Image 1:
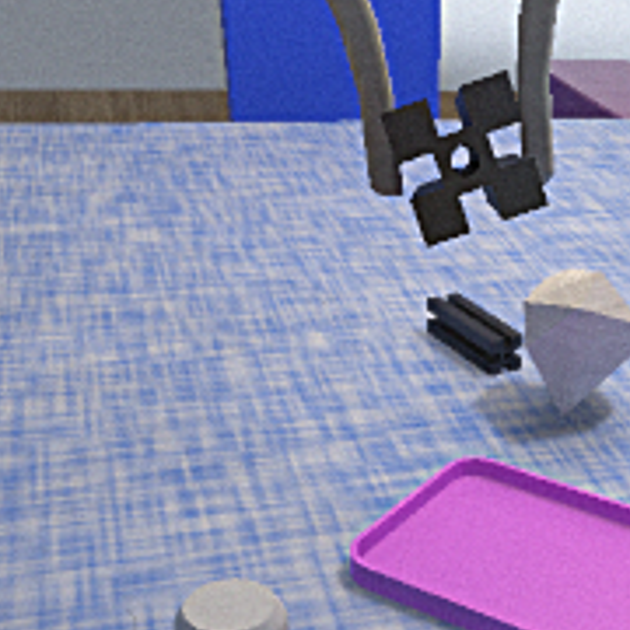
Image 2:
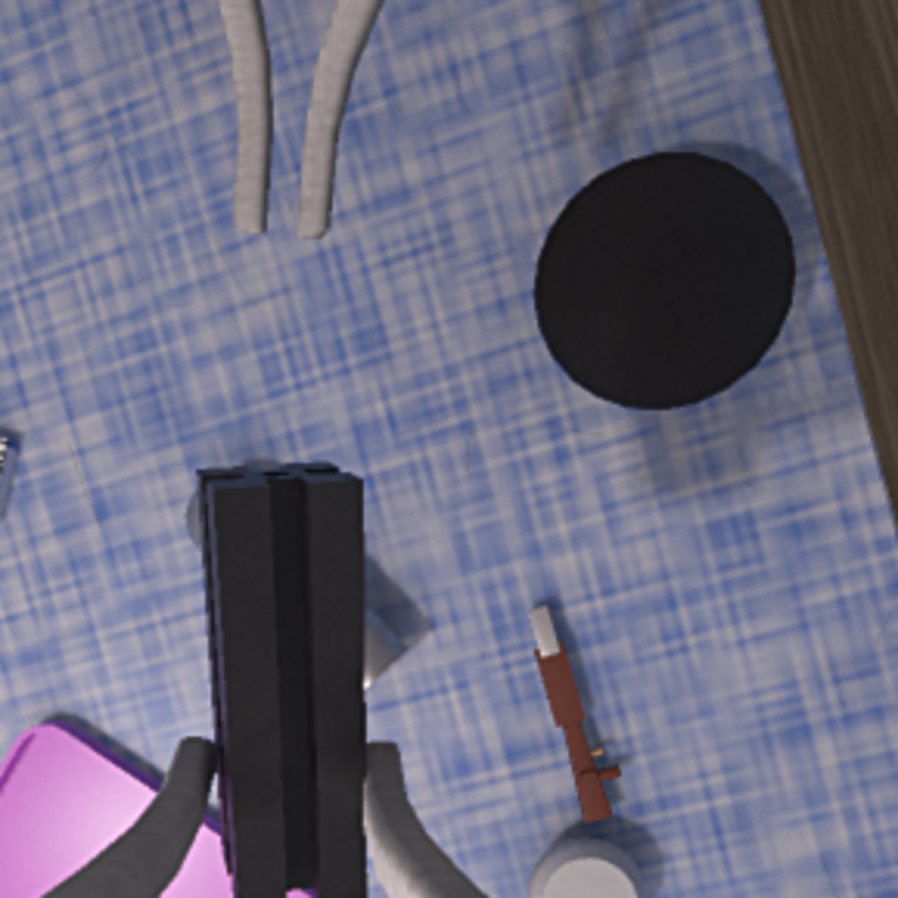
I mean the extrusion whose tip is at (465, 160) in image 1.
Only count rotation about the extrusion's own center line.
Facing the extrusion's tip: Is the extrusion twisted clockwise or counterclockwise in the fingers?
counterclockwise

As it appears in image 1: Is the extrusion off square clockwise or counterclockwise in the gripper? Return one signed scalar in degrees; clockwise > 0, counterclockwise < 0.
-14

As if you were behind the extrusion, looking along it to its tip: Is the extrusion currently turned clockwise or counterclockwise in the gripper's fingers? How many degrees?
clockwise, 14°

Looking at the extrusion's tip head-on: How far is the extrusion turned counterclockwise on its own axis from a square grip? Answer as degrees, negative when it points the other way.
14
